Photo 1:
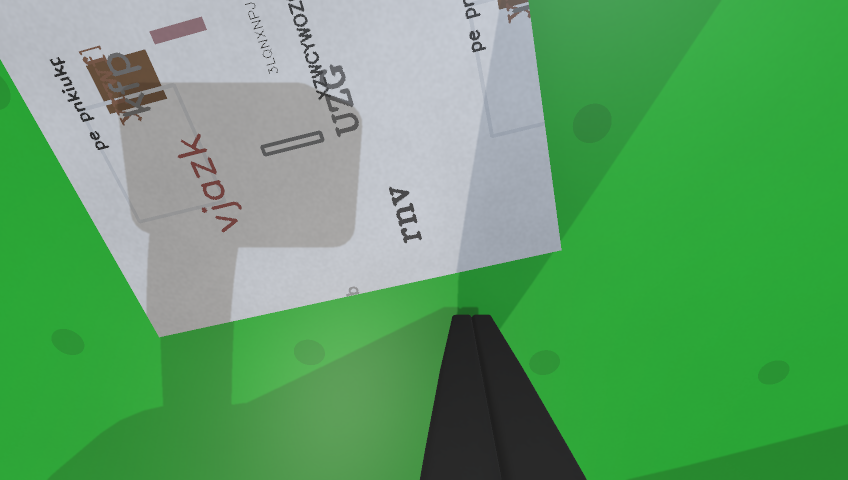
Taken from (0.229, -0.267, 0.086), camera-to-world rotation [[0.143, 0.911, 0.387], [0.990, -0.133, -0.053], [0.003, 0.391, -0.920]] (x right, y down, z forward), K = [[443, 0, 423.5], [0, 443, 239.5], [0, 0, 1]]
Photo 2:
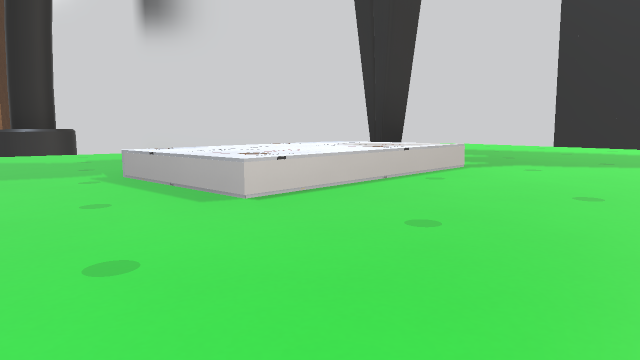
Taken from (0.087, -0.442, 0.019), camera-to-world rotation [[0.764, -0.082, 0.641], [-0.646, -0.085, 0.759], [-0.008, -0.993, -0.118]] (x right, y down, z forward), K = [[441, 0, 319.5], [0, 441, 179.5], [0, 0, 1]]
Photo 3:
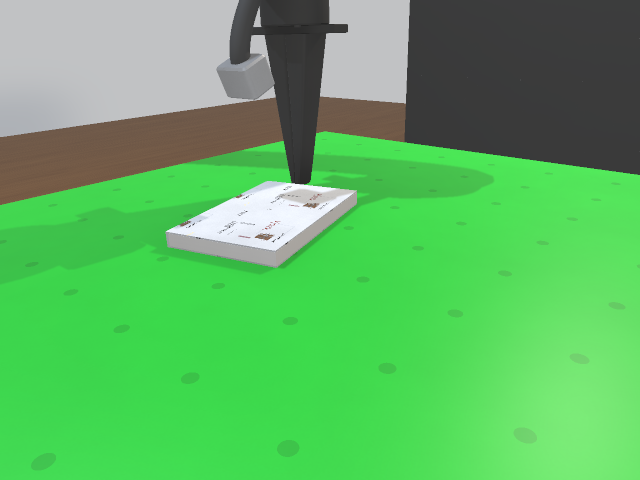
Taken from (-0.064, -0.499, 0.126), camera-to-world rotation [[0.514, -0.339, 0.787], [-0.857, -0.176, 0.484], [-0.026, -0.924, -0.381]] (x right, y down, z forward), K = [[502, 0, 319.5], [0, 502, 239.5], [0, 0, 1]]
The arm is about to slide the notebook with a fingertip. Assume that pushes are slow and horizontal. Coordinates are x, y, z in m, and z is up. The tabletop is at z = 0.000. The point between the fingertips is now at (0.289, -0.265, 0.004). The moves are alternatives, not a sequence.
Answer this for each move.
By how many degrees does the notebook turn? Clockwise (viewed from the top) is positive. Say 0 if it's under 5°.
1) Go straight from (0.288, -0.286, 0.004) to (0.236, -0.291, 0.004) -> 0
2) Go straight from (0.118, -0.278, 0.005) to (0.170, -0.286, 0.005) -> 0
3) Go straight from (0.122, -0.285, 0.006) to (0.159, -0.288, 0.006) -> 0
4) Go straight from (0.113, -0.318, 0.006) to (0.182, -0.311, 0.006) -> -9
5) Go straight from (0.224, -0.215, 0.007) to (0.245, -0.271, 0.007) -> 18
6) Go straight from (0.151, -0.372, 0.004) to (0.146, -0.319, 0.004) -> 13
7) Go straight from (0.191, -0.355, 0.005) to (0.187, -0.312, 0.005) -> 16
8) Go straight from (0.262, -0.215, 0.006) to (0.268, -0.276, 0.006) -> 18
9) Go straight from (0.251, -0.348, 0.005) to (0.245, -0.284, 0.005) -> -30
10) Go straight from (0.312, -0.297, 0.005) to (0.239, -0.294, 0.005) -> 0
